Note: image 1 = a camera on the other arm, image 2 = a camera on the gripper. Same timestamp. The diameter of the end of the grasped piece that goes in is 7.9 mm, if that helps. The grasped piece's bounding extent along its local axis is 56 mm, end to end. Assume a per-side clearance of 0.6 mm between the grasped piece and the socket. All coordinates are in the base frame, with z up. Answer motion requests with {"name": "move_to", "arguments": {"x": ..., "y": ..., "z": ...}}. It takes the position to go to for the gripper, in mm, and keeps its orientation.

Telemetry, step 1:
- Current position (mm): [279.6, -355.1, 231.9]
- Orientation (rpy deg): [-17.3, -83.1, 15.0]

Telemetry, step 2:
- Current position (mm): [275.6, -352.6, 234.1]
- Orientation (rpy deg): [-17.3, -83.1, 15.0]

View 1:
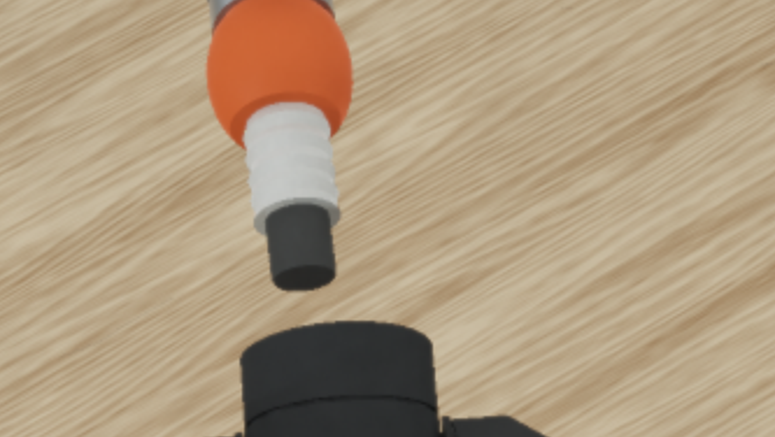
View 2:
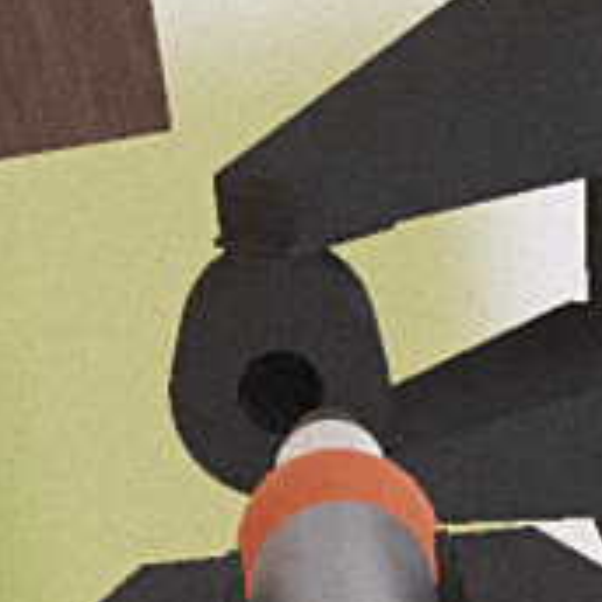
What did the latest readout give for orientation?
[-17.3, -83.1, 15.0]
